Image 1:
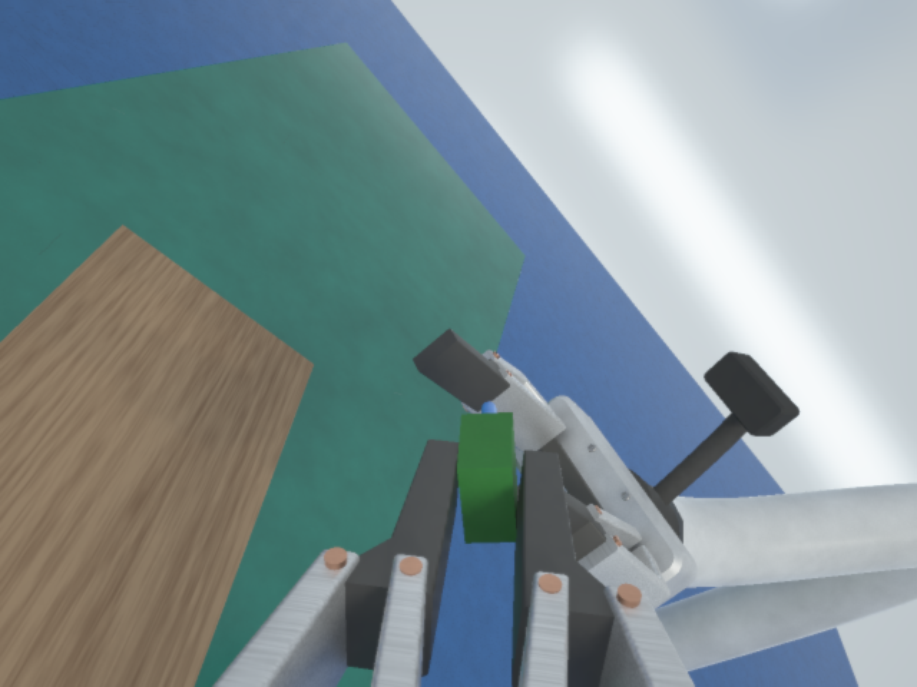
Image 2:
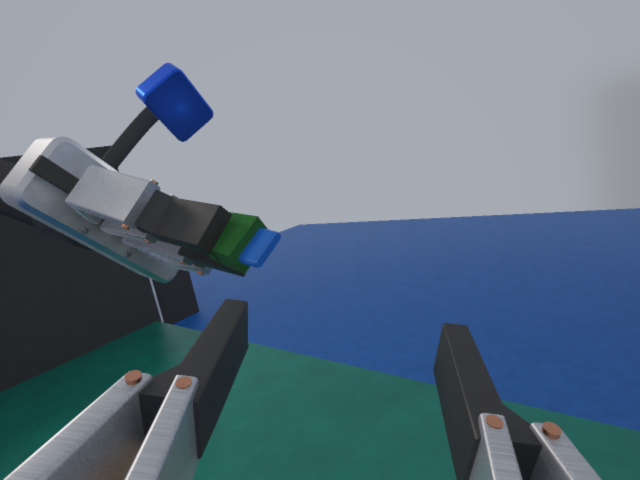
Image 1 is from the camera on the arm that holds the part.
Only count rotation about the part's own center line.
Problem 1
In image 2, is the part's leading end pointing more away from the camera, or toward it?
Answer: toward
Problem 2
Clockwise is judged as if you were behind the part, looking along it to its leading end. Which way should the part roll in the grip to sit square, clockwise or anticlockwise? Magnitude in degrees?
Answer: 9 degrees clockwise
